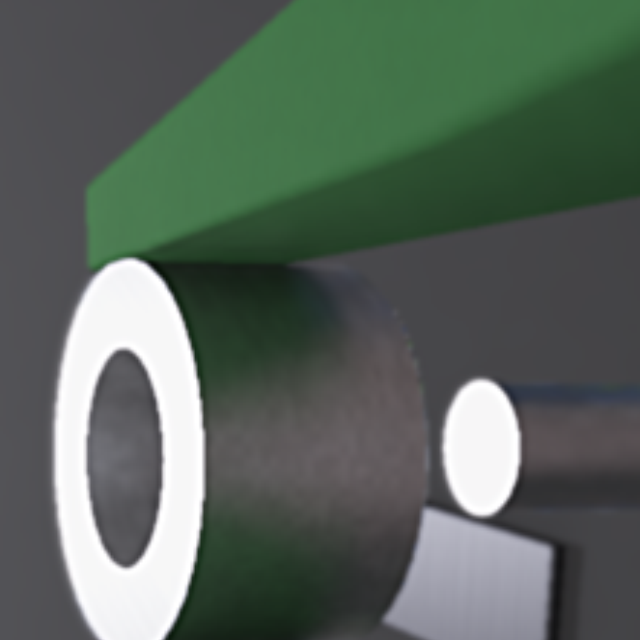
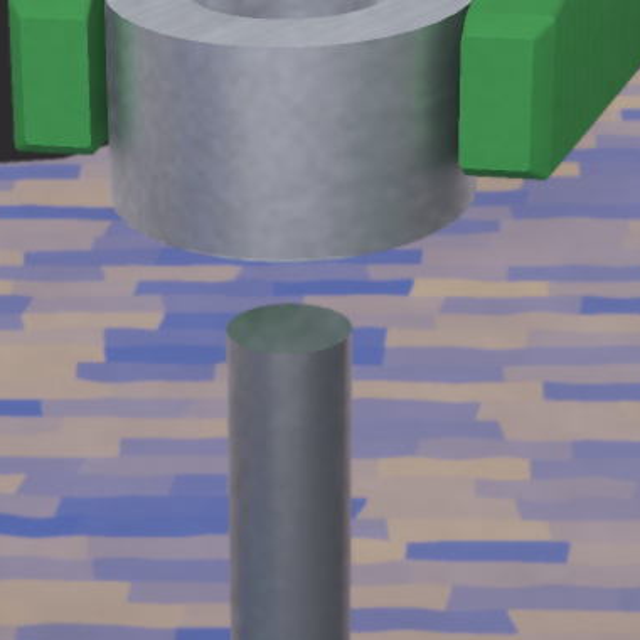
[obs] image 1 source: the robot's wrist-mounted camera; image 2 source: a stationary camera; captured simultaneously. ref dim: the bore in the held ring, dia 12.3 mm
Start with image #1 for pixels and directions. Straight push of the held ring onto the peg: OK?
Yes. It's lined up and straight, so push it straight on.
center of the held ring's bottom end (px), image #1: (333, 455)
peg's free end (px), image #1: (480, 448)
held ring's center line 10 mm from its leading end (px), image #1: (171, 457)
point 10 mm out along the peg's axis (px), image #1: (326, 449)
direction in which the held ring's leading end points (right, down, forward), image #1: [0.95, -0.01, 0.32]
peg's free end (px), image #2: (289, 328)
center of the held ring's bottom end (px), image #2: (291, 192)
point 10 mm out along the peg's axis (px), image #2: (288, 174)
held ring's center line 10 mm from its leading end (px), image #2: (291, 31)
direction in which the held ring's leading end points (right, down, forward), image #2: [0.06, 0.88, 0.47]
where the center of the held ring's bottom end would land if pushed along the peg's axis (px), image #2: (292, 333)
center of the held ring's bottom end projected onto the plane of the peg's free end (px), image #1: (473, 454)
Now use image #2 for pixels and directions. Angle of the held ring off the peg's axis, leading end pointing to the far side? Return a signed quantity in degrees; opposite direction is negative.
0.2
